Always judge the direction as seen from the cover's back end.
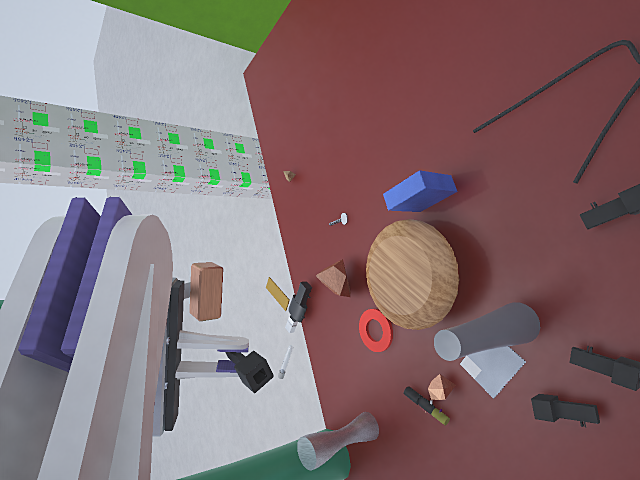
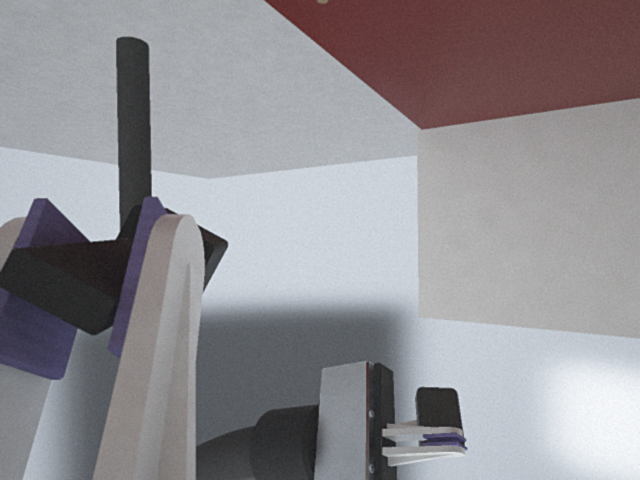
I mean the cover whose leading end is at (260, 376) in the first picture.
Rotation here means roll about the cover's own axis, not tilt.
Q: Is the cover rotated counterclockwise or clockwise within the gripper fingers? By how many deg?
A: clockwise, 30°
